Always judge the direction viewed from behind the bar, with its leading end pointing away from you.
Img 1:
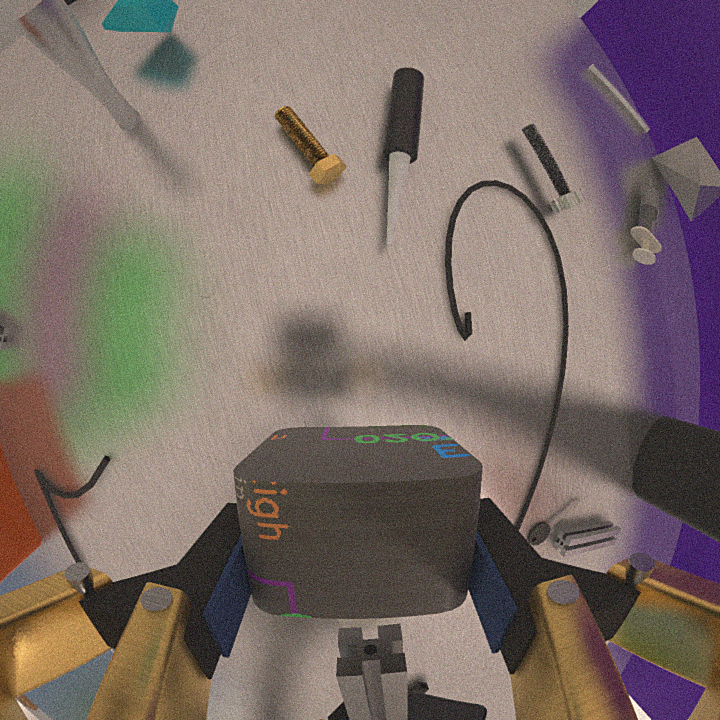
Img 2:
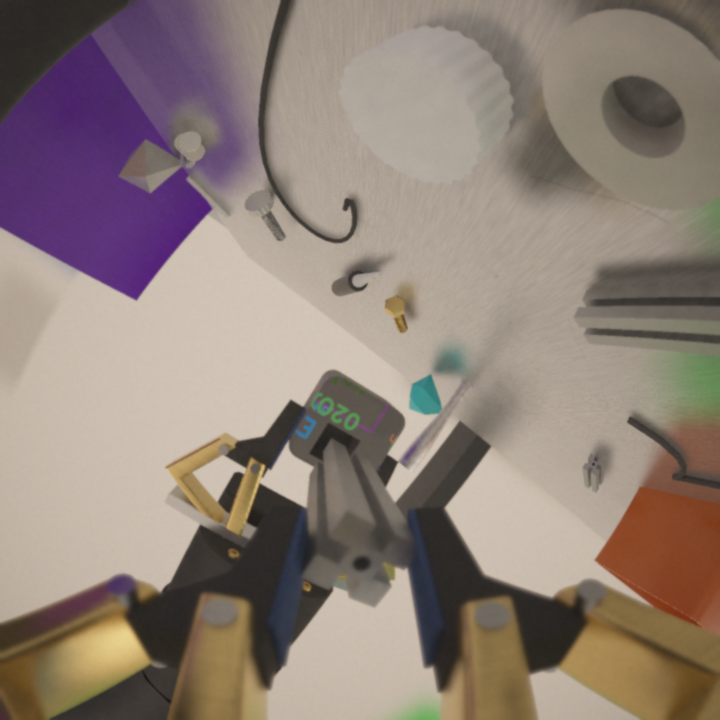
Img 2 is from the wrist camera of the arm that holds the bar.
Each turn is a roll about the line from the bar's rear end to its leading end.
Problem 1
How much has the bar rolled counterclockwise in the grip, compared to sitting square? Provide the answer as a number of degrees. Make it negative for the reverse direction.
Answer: -30.9

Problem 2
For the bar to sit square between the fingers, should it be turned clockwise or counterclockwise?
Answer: Counterclockwise
